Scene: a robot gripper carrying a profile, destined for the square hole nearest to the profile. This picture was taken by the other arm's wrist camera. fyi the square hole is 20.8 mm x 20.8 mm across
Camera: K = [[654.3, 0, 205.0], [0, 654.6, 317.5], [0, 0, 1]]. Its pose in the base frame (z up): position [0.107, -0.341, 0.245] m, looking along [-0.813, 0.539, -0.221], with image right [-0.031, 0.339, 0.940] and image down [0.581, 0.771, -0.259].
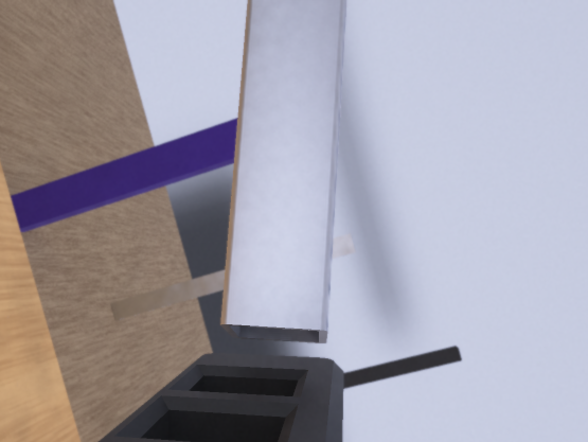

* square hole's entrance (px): (243,378)
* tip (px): (276,334)
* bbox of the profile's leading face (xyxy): [219, 323, 328, 343]
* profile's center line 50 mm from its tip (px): (292,99)
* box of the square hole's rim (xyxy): [181, 366, 298, 393]
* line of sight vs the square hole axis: 77 degrees
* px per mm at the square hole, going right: 4.9
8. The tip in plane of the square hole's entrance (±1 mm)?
no
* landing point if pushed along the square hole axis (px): (275,380)
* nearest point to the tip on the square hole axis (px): (243,333)
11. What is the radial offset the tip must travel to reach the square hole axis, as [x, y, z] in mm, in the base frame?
[-1.2, -1.5, -6.3]
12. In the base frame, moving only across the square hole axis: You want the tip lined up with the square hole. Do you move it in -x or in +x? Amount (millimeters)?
-x, 1 mm
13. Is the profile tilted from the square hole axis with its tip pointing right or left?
left
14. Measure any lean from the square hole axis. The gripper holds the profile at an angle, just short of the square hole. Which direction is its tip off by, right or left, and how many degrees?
Left, 3 degrees
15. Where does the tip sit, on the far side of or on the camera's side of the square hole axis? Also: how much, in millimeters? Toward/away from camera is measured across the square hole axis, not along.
camera's side, 1 mm
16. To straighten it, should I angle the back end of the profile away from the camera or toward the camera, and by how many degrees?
Toward the camera, 16 degrees
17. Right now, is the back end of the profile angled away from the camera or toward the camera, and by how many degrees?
Away from the camera, 16 degrees
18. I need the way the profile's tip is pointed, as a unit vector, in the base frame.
[0.70, 0.65, -0.30]
